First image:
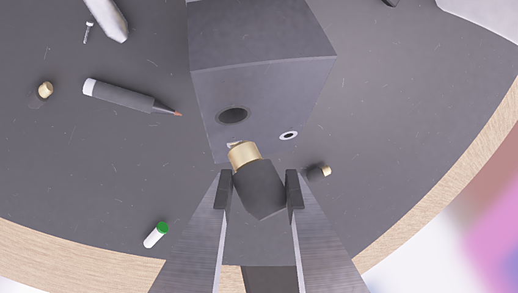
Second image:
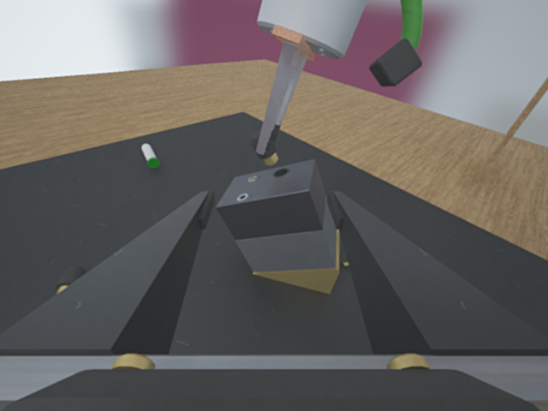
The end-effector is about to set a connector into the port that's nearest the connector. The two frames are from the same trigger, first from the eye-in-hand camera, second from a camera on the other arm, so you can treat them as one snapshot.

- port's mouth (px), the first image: (233, 116)
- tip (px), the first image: (239, 146)
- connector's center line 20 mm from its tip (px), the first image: (256, 181)
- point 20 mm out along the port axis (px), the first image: (240, 151)
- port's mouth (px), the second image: (280, 172)
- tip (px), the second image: (272, 162)
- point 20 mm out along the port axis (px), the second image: (274, 157)
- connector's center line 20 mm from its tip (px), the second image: (264, 147)
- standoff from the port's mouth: 15.2 mm
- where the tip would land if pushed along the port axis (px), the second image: (277, 173)
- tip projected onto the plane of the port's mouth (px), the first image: (234, 120)

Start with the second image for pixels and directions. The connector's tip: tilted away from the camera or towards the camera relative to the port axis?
away

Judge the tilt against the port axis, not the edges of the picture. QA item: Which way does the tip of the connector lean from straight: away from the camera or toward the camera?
The tip leans 12° away from the camera.

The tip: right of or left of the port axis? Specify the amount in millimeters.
4.6 mm left

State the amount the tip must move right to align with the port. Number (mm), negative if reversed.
4.6

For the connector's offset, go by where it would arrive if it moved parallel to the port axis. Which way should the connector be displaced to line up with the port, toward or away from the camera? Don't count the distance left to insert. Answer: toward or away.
toward

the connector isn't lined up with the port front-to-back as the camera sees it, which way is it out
back, away from the camera

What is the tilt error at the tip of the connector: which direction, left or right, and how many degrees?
Right, 5°
